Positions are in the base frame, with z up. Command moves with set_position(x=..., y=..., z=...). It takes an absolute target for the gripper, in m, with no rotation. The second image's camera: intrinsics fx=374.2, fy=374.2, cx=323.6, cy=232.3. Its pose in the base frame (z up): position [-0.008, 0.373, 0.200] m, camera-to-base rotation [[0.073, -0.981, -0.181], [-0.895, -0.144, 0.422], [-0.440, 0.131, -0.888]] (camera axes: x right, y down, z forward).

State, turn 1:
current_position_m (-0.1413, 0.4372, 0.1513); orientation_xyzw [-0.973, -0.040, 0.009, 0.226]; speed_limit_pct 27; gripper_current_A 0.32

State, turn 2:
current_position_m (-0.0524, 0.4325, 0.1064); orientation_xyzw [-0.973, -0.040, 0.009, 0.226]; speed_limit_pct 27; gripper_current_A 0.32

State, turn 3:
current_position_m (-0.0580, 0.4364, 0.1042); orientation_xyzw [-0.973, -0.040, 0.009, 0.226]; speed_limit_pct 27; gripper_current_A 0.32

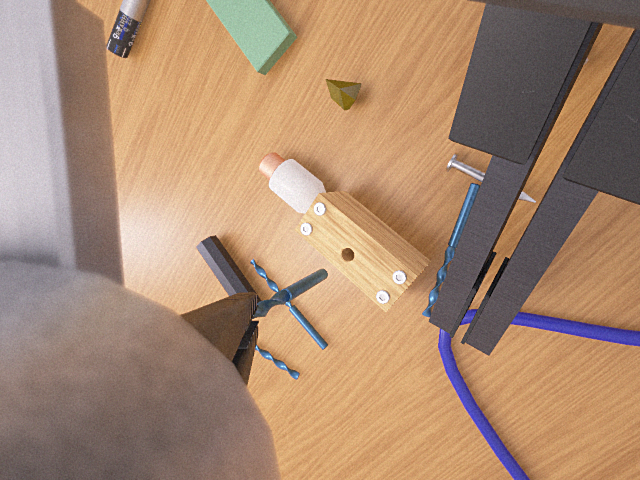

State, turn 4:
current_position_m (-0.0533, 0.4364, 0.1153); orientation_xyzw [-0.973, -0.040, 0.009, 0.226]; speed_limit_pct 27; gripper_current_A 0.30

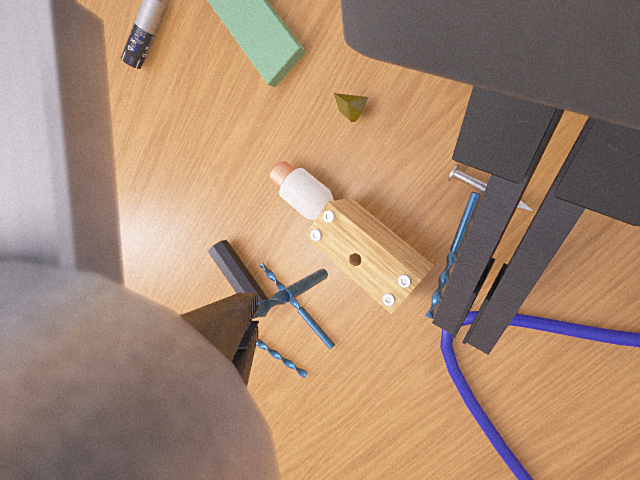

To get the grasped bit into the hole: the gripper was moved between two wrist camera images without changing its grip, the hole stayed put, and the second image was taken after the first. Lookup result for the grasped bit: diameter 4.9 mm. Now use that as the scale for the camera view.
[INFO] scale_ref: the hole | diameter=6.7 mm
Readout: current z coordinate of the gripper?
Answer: 0.1153

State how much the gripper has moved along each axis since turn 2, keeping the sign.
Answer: (-0.0009, 0.0039, 0.0089)

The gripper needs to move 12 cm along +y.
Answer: set_position(x=-0.0533, y=0.5564, z=0.1153)
